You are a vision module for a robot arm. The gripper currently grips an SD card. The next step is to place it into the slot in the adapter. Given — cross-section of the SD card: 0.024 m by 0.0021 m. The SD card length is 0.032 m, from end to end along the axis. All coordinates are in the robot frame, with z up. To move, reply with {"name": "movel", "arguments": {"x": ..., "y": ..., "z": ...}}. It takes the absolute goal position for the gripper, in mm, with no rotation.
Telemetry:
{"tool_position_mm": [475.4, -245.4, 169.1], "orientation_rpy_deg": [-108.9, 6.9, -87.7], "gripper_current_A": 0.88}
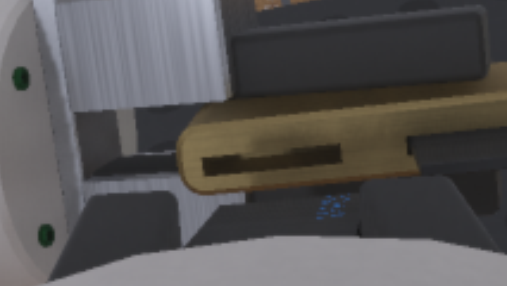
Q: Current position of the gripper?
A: [475.4, -245.4, 169.1]

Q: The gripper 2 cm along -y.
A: {"name": "movel", "arguments": {"x": 475.4, "y": -265.4, "z": 169.1}}
